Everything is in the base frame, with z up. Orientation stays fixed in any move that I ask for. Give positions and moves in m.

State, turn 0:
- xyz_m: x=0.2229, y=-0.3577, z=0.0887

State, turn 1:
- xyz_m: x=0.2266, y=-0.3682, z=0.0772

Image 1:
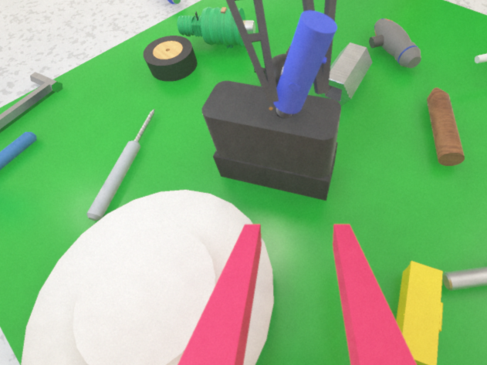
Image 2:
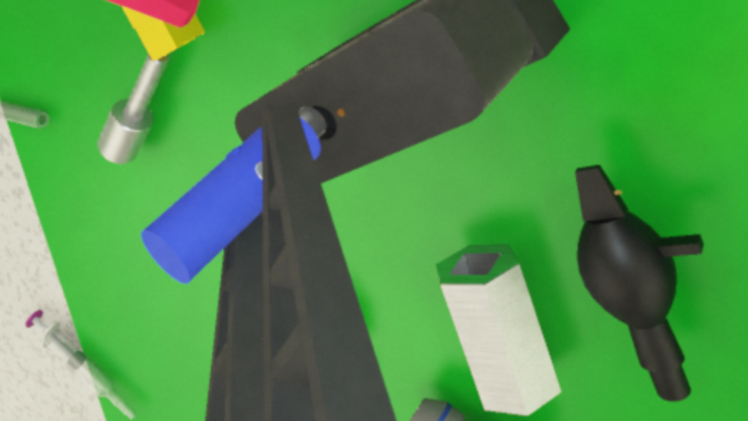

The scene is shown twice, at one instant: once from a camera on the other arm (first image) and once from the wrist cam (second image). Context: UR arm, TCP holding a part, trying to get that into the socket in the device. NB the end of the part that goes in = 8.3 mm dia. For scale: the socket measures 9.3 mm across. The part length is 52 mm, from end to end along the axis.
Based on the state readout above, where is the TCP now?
x=0.2266, y=-0.3682, z=0.0772
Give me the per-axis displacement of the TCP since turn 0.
x=0.0037, y=-0.0105, z=-0.0115
